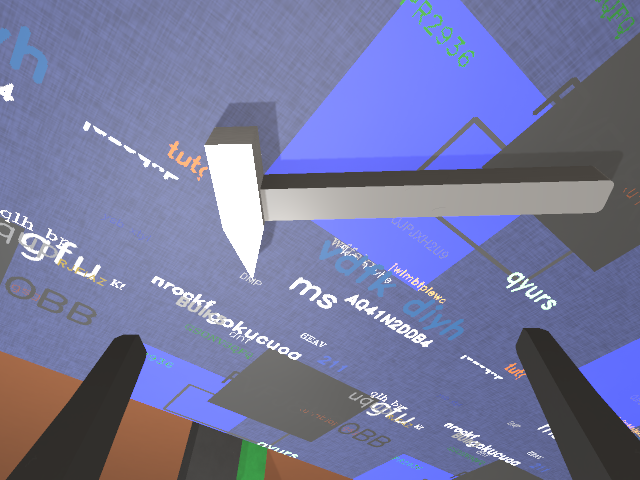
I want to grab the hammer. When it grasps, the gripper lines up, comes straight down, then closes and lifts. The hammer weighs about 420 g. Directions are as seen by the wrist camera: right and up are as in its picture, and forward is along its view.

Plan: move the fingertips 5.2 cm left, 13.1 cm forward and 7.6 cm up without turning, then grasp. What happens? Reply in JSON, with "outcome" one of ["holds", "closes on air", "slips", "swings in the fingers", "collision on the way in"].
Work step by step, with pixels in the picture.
Open fingertips: (155, 157) and (319, 153)
Their height above the table: 0.4 cm
Way in: clear.
The fingers overlap it by 2.1 cm from their tips.
Width at the pads: 2.4 cm
Once gripped, the pads press on it head-on.
Weight: about 420 g
Center of mass: (265, 195), 2.7 cm horizontally from the middle of where it's gripped
The pads can hold that.
Answer: {"outcome": "holds"}
